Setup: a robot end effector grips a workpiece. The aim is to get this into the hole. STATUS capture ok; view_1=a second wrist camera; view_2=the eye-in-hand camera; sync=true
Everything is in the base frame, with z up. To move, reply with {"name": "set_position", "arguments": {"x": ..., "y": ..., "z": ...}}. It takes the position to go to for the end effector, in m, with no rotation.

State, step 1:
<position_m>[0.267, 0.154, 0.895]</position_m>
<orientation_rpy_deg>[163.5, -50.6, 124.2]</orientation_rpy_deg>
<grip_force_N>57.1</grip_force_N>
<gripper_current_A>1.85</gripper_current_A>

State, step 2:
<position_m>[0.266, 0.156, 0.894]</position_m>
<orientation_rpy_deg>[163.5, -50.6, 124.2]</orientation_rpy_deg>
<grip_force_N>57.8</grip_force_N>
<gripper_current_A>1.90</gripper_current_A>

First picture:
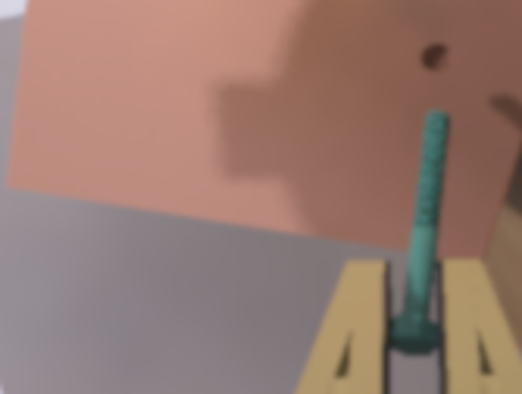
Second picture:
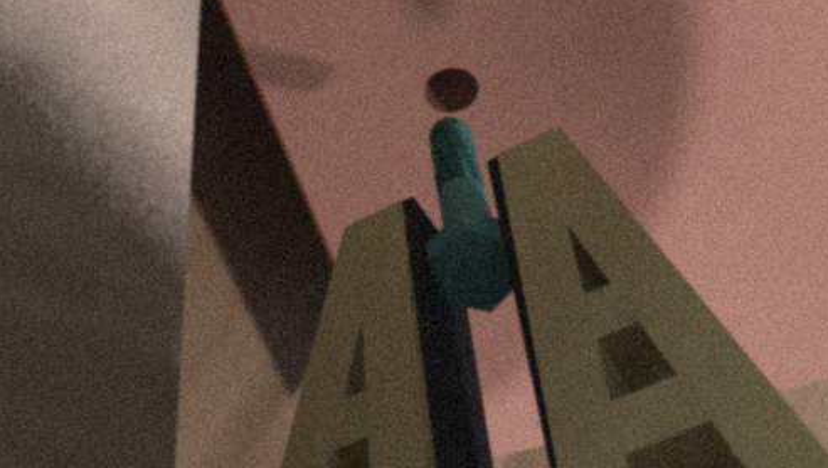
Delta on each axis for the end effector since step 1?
[-0.001, 0.002, -0.001]
